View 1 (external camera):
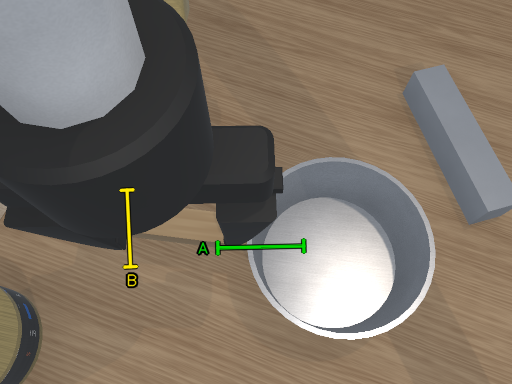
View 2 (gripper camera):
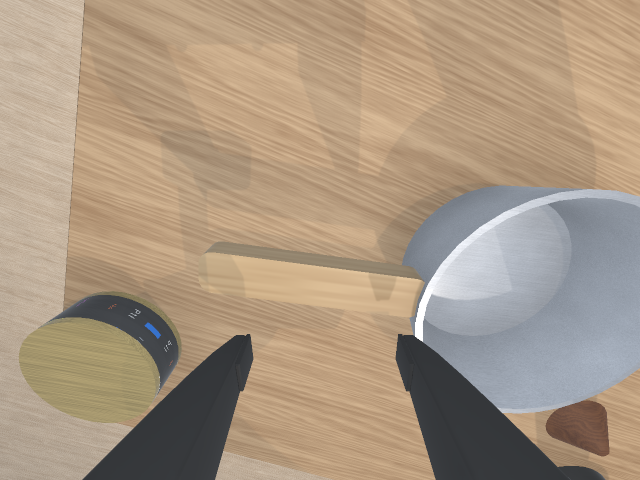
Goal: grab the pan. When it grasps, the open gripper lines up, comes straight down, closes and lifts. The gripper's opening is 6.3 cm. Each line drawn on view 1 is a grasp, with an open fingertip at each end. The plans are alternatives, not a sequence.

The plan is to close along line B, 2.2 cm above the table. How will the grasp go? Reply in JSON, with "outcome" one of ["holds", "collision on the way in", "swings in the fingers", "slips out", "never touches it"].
{"outcome": "swings in the fingers"}

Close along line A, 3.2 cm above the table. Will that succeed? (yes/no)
no
